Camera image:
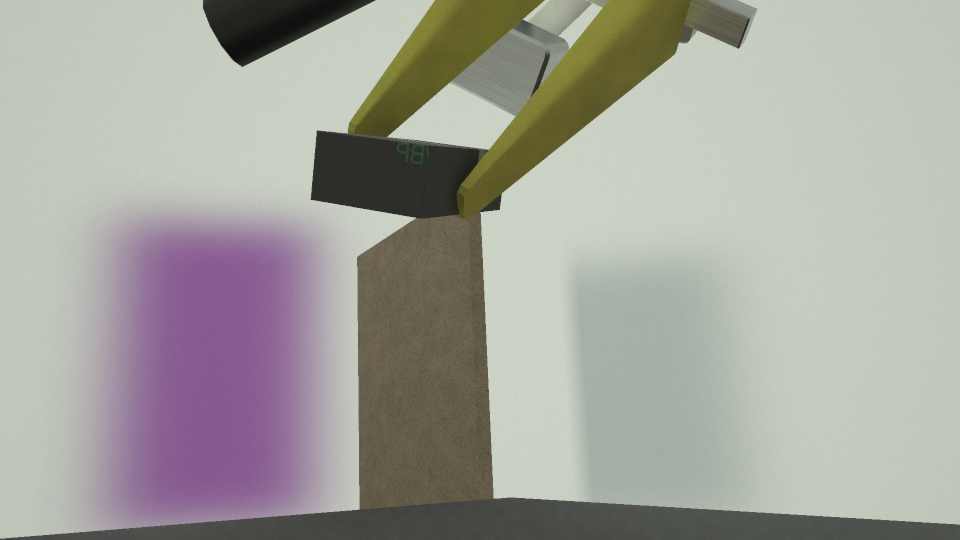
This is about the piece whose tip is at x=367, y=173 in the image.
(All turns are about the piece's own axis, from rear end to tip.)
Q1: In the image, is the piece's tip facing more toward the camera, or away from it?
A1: Toward

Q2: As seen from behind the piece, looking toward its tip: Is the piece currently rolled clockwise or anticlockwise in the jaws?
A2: Clockwise

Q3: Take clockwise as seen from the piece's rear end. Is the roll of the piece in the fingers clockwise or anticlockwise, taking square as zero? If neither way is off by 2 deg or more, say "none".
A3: Clockwise

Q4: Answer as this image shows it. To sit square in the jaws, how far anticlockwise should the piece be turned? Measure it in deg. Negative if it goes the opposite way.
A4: -19
